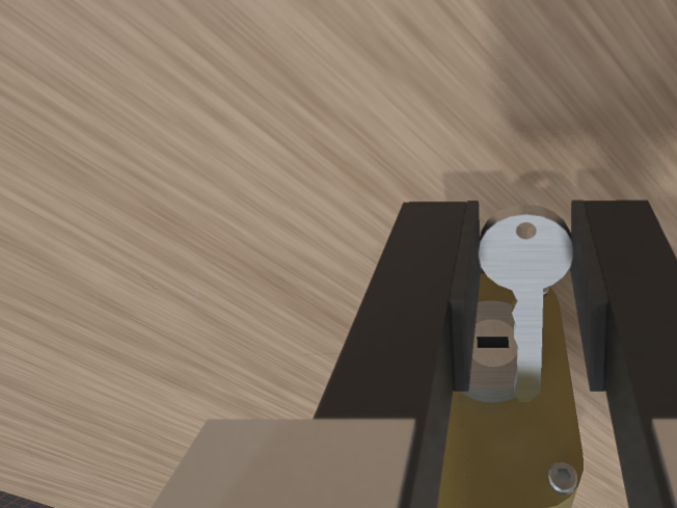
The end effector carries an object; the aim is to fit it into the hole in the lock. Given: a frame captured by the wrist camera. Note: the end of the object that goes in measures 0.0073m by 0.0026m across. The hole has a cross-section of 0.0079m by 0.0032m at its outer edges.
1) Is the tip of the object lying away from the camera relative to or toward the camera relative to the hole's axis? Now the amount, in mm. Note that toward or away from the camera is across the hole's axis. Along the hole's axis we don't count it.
Toward, 12.9 mm
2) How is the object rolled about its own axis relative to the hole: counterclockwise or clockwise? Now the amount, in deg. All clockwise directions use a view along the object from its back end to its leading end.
Clockwise, 4°
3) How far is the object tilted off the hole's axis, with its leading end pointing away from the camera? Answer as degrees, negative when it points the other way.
-10
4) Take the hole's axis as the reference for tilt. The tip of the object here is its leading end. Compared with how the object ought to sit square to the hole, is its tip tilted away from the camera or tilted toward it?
Toward it
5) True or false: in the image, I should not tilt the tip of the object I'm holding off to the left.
False
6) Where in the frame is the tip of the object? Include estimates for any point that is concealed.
[524, 396]
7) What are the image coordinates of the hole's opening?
[492, 342]
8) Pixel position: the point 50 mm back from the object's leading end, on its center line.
[525, 215]
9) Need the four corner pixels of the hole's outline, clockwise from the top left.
[476, 336], [508, 336], [509, 348], [477, 348]
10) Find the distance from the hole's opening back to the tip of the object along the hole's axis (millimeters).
0.5 mm
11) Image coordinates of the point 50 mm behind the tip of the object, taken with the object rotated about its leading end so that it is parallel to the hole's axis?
[551, 247]
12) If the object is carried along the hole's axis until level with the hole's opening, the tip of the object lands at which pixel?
[524, 398]
